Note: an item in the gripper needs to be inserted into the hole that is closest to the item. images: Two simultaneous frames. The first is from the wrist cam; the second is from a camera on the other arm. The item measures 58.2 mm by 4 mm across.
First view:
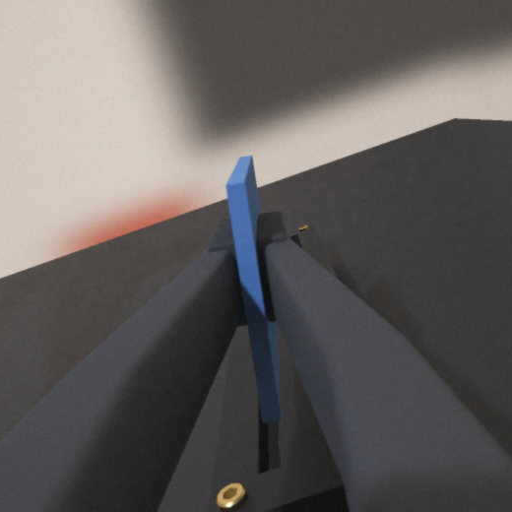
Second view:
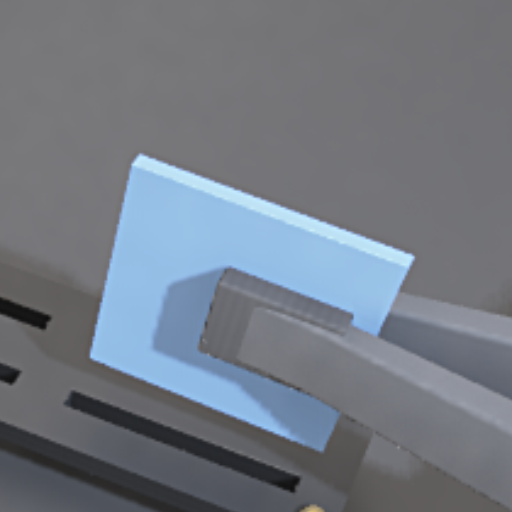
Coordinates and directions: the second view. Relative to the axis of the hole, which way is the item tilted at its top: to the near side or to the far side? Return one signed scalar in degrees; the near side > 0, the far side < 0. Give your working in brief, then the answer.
If it were straight, the item would be seen about 37° from end-on
It's seen about 48° from end-on
Its top leans 48 - 37 = 11° to the far side, so its bottom points to the near side
Answer: -11
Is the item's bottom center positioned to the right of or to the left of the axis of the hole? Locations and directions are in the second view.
right
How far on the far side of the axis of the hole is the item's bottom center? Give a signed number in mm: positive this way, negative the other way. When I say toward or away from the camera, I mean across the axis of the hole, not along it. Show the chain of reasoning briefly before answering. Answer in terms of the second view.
The second view: bottom at (206,399), hole at (180,439)
The first view: bottom at (271,358), hole at (267,398)
Let g be the gap along the axis, d the offset away from the second view's camera, and s the offset to the right in the second view
s ≈ 3.6 mm
In the second view it looks 10.3 mm out along the axis: 0.57 g + 0.82 d - 0.01 s = 10.3
In the first view it looks 8.6 mm out along the axis: 0.9 g - 0.45 s = 8.6
Solving: g = 11.4 mm, d = 4.7 mm
Answer: 4.7
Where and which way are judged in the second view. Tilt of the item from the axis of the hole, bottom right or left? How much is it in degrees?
left, 3°
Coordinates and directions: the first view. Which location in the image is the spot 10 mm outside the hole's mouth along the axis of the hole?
(254,364)
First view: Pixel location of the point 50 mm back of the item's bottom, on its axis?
(242,173)
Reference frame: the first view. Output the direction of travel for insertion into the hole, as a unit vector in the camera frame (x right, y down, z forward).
[0.34, 0.94, 0.02]
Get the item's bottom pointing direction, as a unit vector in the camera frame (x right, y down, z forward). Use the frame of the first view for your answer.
[0.15, 0.99, 0.05]
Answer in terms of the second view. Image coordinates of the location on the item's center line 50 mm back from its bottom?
(268,217)
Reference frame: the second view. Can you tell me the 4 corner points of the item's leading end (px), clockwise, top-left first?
(96,348), (326,441), (322,452), (89,358)
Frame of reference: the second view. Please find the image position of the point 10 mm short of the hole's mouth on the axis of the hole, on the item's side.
(186,415)
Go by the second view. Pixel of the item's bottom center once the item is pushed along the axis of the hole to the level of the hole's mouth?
(199,427)
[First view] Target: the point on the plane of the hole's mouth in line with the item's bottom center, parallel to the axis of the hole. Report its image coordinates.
(285,398)
